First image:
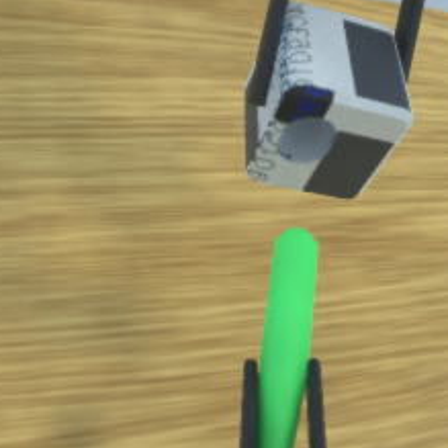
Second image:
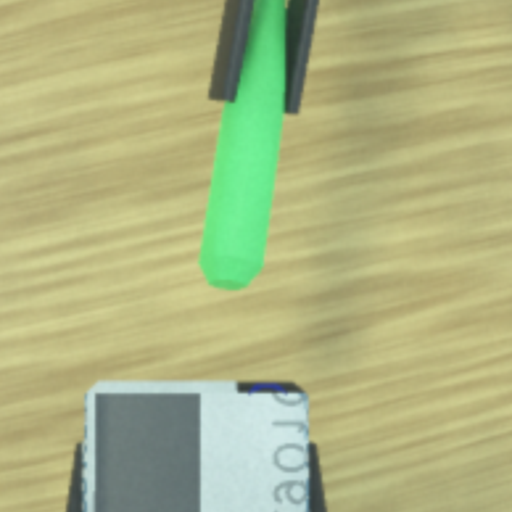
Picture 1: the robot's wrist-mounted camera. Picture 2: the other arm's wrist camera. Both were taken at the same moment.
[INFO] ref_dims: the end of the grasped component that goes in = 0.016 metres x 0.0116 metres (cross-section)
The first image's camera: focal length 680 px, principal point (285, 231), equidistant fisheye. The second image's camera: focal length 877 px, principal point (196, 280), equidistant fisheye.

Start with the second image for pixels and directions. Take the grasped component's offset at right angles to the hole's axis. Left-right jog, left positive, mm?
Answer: -1.8 mm
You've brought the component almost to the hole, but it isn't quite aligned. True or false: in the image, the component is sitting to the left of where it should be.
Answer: True
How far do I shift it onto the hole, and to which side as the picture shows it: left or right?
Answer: 1.8 mm to the right
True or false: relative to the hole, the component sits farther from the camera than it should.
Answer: True
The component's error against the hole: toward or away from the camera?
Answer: Away
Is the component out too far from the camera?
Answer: Yes
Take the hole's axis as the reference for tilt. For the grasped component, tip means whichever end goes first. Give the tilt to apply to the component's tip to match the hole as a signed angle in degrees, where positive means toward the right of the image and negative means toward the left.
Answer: +9°
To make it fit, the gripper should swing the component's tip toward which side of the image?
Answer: Right
